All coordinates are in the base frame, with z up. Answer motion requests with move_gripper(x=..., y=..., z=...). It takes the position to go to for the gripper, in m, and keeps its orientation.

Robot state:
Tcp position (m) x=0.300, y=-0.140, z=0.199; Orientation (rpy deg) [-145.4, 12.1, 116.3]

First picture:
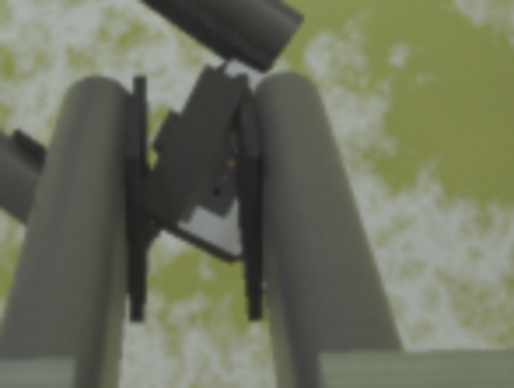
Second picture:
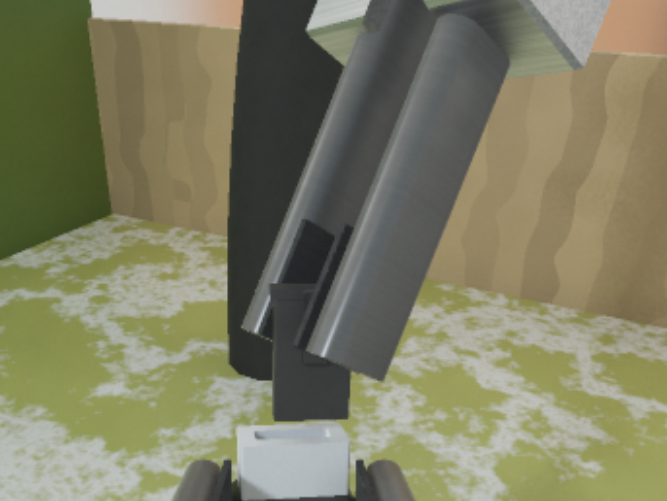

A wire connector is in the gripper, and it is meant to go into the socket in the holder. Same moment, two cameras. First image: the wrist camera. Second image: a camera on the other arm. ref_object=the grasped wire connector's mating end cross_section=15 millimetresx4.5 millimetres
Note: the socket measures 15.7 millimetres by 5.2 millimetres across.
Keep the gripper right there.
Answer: move_gripper(x=0.300, y=-0.140, z=0.199)
